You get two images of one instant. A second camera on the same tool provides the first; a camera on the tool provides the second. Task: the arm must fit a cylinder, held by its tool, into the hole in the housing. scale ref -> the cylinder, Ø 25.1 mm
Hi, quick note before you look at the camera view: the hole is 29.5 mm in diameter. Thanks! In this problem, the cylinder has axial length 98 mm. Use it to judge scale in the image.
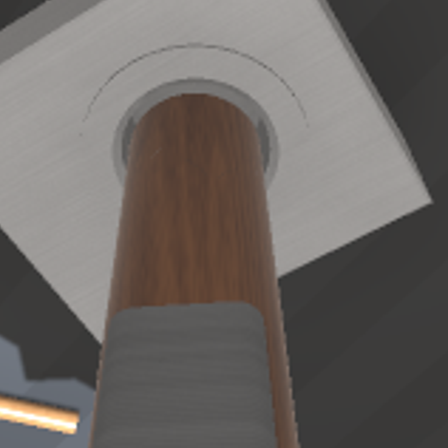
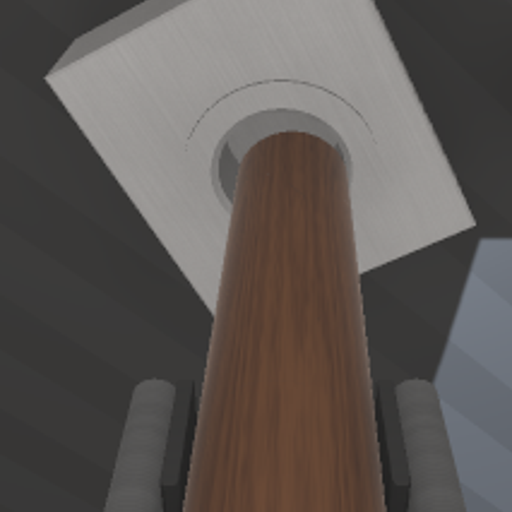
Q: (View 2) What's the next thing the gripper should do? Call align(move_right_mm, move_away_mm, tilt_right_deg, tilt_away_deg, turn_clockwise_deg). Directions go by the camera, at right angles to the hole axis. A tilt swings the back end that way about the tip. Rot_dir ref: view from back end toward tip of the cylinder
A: align(-2.5, -0.1, 1, 0, 0)

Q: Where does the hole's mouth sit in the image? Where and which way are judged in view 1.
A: [195, 155]

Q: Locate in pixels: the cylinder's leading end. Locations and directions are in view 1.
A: [195, 152]

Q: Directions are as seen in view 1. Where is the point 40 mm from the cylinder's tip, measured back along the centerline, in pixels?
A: [194, 278]

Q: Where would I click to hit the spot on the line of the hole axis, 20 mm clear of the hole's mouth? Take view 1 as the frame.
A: [195, 208]

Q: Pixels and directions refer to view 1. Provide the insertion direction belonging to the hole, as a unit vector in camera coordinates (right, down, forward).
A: [0.00, -0.48, 0.87]

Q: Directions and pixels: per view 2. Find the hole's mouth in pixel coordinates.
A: [281, 174]

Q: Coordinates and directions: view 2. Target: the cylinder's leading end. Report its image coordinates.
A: [292, 181]

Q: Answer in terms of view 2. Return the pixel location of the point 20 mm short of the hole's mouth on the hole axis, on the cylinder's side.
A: [281, 218]

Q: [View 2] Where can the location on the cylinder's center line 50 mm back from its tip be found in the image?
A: [289, 320]

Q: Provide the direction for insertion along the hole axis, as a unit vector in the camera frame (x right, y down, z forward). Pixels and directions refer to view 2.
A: [0.00, -0.48, 0.88]

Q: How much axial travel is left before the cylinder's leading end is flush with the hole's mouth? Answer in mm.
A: 3.5 mm

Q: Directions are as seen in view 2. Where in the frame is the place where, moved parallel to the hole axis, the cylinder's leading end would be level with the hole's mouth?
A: [292, 174]

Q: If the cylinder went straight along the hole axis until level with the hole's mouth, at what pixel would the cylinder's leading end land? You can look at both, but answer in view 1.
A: [195, 144]
